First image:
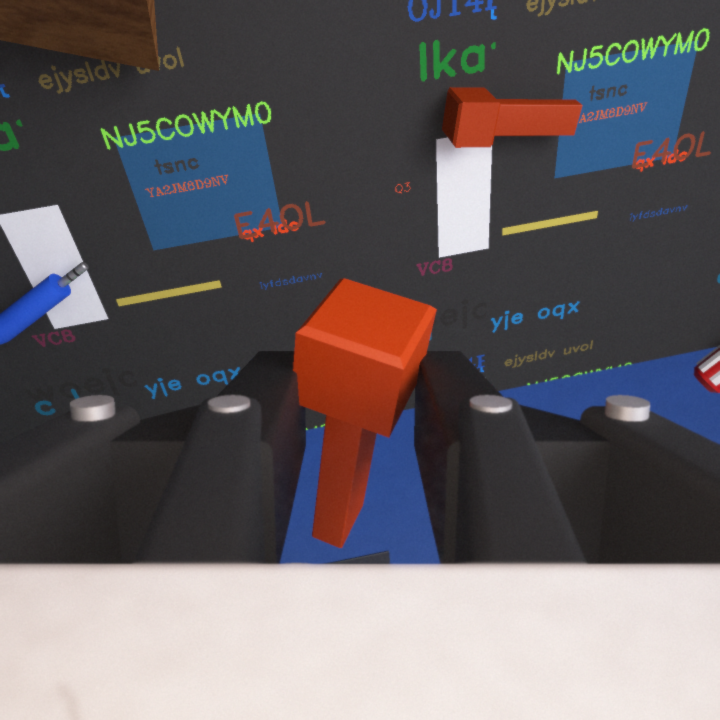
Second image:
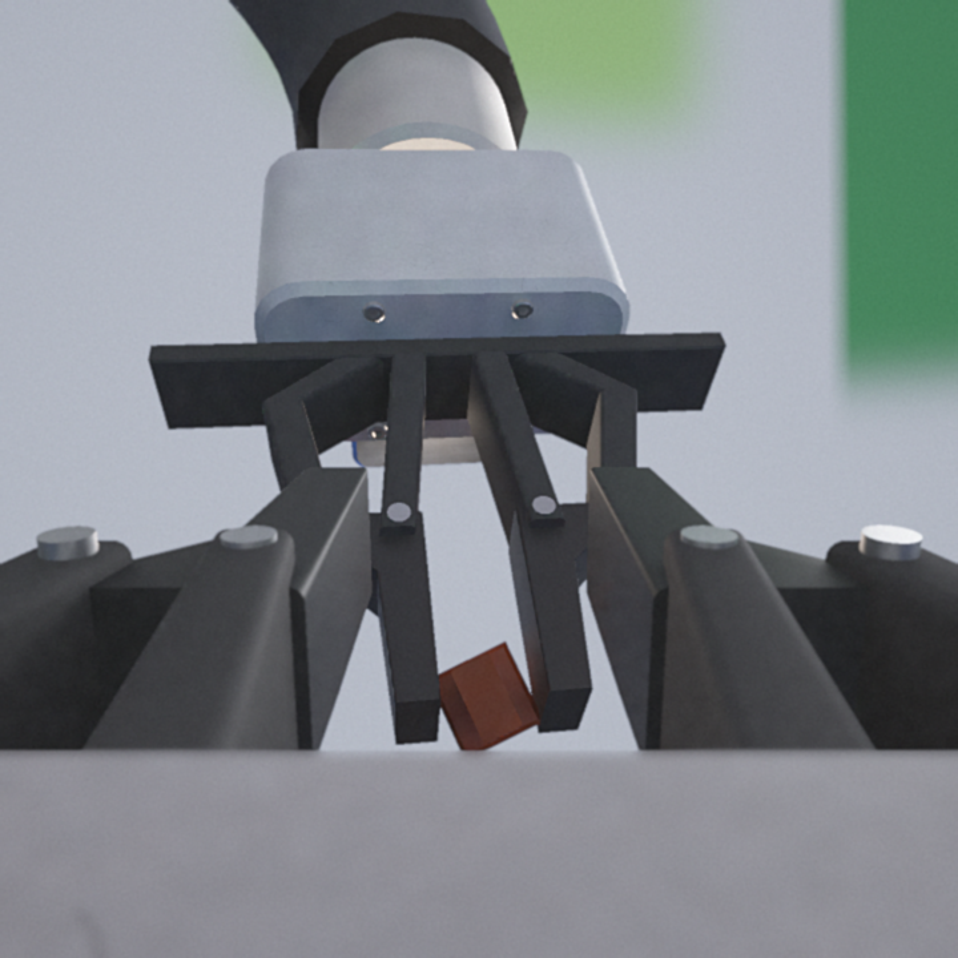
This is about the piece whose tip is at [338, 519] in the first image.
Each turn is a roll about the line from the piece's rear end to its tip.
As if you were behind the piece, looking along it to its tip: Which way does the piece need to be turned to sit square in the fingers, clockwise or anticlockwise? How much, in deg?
anticlockwise, 21°
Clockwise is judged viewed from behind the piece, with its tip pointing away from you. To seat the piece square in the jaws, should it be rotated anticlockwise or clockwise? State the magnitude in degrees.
anticlockwise, 21°
